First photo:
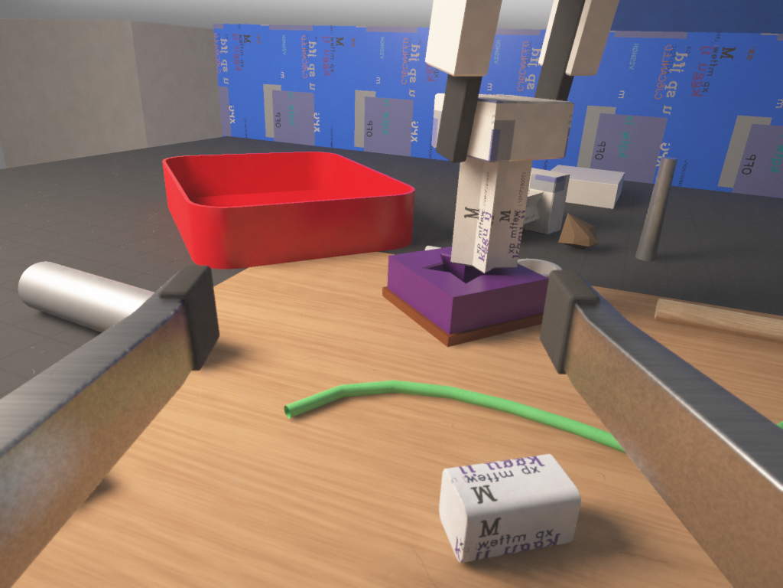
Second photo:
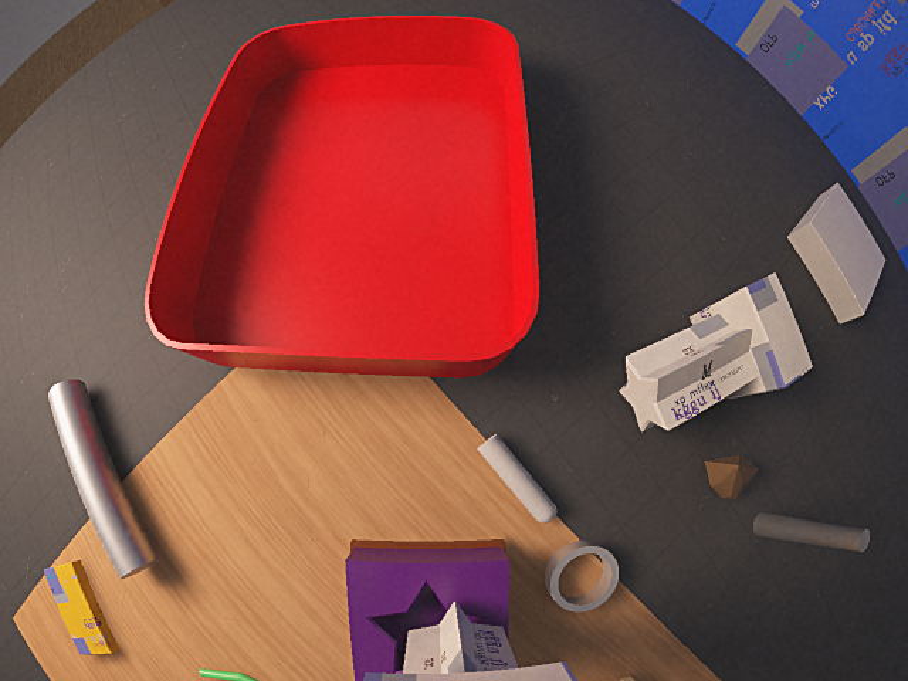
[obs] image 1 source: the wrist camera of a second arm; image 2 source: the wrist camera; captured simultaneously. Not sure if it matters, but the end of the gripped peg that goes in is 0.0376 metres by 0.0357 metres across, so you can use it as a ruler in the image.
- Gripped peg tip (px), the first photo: x=482, y=262
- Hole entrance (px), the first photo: x=465, y=266
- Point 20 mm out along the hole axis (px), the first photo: x=469, y=233
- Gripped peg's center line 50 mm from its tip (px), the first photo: x=493, y=176
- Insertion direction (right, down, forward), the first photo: [-0.04, 0.92, 0.40]
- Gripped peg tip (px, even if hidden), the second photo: x=455, y=640
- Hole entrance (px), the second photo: x=428, y=636
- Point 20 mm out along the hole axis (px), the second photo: x=428, y=659
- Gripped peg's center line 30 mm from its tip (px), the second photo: x=460, y=678
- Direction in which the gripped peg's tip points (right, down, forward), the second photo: [-0.05, 0.23, 0.97]
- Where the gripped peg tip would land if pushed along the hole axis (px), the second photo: x=455, y=639
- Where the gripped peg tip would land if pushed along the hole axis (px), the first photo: x=482, y=265
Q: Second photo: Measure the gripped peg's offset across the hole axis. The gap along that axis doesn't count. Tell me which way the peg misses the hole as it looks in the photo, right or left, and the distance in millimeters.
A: Right, 10.8 millimeters
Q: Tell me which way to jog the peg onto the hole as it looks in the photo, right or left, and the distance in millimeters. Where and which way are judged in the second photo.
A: Left, 10.8 millimeters
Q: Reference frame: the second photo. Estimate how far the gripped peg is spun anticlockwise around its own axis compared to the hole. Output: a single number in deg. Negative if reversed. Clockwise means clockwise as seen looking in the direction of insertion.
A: 1
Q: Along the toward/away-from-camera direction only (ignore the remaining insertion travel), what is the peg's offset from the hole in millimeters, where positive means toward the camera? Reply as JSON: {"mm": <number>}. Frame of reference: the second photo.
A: {"mm": -1.9}
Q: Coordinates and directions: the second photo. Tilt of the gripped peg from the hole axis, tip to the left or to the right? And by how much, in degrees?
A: 0°
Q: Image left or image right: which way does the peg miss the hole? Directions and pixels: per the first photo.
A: Image right
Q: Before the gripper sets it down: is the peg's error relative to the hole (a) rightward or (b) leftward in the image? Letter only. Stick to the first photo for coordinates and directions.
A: a
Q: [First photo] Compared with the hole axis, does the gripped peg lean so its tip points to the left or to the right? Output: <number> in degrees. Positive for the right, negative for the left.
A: 0
